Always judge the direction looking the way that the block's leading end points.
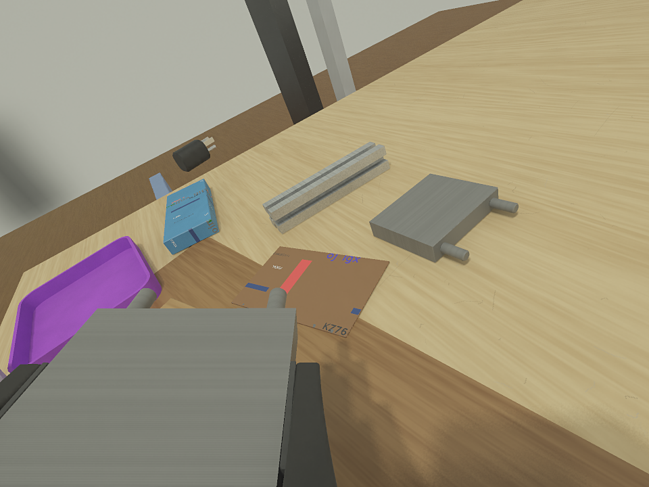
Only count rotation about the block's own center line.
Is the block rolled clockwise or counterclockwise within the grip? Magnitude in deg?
0°
